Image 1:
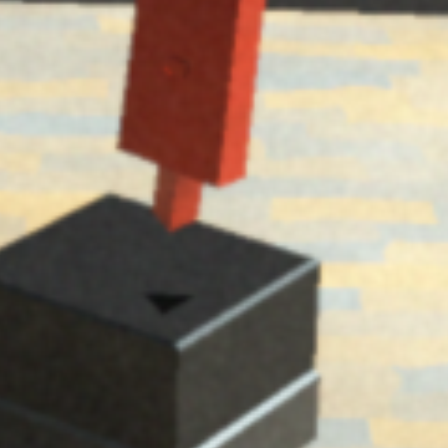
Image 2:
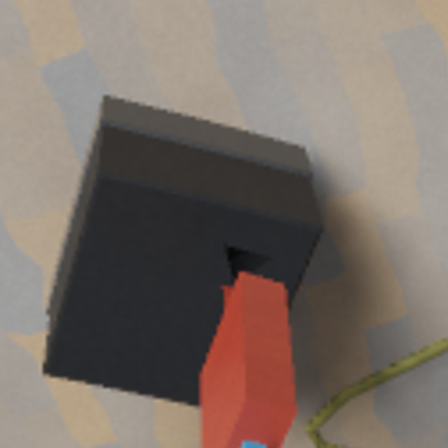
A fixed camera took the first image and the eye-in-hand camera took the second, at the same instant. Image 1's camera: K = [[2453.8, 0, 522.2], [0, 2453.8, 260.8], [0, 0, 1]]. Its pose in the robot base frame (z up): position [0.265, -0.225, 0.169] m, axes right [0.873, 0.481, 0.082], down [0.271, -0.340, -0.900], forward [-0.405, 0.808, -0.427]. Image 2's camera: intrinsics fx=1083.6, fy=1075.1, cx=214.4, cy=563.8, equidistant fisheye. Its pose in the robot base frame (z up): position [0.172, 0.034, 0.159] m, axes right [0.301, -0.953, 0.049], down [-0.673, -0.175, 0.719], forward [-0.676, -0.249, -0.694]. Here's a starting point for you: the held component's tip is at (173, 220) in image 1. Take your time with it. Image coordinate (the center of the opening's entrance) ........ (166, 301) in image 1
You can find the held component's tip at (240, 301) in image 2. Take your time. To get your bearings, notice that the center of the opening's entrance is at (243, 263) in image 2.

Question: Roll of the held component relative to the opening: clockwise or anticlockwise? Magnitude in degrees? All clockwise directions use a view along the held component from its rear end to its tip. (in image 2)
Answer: clockwise, 1°
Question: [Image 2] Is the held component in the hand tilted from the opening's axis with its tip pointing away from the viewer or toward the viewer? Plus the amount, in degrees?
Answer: away, 5°
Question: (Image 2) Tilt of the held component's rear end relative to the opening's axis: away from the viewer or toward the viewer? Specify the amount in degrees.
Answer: toward, 5°
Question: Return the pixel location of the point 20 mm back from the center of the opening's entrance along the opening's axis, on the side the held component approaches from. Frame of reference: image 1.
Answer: (169, 155)
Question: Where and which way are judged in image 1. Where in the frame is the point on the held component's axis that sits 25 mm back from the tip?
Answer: (196, 31)
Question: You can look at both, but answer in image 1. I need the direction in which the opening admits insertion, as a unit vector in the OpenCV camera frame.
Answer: [-0.08, 0.90, 0.43]
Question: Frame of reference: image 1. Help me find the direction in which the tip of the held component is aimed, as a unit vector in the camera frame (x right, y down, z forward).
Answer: [-0.17, 0.90, 0.39]
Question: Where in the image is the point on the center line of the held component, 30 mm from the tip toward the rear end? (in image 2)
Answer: (246, 430)
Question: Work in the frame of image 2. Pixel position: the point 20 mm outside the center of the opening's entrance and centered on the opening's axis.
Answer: (255, 343)
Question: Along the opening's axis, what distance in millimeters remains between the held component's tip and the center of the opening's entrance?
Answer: 10.7 mm
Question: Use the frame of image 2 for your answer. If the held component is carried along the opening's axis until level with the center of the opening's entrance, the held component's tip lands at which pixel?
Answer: (235, 261)
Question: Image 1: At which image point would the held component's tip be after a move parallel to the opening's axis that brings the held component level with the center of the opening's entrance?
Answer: (171, 297)
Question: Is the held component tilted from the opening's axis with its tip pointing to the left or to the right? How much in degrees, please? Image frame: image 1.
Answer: left, 5°
